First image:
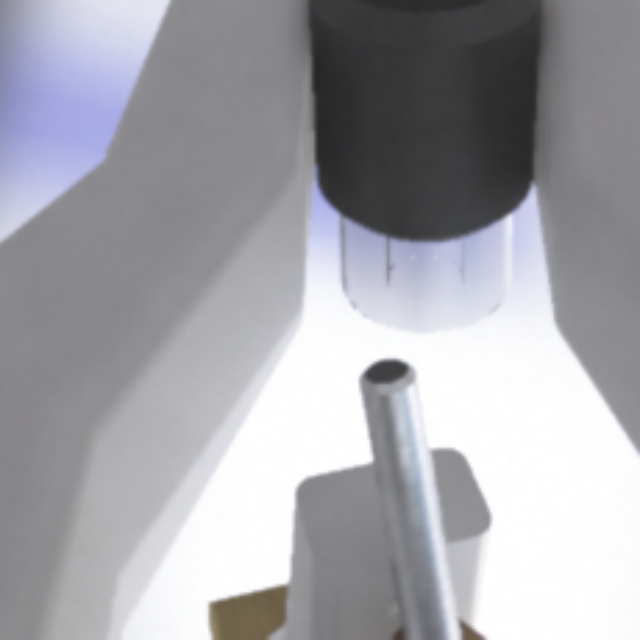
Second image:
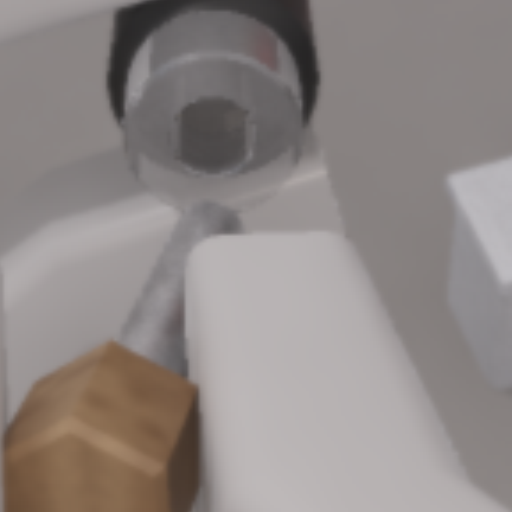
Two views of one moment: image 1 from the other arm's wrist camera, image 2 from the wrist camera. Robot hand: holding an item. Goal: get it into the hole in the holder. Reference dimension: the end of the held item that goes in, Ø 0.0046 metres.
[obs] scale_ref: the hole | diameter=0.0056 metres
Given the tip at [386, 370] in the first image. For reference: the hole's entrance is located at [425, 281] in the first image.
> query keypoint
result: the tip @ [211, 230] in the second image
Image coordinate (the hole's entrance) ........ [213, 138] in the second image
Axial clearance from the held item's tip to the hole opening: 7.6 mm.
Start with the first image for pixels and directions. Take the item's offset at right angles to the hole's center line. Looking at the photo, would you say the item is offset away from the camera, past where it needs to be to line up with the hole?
No

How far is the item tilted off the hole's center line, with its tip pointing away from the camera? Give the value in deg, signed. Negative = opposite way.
8

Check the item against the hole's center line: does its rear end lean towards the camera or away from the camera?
Towards

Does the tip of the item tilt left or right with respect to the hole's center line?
Left

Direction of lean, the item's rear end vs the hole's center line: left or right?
Right

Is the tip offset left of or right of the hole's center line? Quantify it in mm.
3 mm left

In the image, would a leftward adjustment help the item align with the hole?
No

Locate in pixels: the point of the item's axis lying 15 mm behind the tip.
[414, 533]

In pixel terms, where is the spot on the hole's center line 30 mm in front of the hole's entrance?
[426, 569]

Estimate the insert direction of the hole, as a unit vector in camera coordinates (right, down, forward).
[-0.01, -0.89, -0.45]

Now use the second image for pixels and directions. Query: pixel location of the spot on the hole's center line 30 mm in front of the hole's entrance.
[214, 368]

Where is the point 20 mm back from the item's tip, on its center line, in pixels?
[149, 363]

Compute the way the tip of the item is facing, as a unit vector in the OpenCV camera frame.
[0.25, -0.40, 0.88]

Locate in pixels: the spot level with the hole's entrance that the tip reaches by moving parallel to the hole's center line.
[211, 180]

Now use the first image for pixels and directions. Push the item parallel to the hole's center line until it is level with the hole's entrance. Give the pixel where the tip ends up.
[384, 290]
